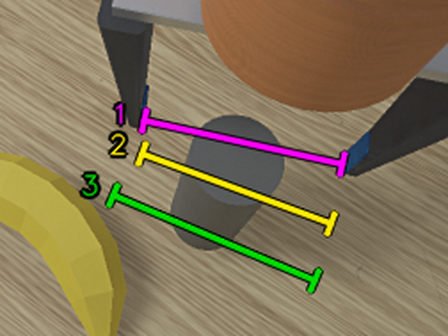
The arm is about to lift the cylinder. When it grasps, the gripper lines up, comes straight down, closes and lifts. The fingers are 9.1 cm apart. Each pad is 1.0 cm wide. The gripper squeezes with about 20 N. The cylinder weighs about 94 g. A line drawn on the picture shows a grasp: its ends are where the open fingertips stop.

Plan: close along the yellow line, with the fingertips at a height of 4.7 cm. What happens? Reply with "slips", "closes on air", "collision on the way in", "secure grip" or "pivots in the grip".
secure grip
